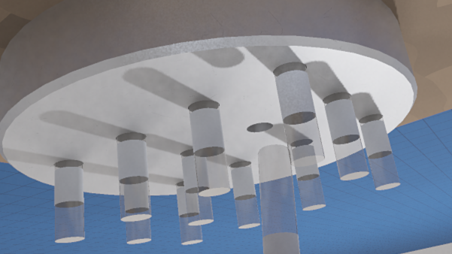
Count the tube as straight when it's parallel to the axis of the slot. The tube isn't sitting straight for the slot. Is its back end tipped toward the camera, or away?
Toward
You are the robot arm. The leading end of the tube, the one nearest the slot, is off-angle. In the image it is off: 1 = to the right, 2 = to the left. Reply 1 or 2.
1
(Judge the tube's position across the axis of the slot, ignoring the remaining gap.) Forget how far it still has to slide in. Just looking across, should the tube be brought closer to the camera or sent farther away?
farther away
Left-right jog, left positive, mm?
3 mm
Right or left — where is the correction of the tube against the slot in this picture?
Left
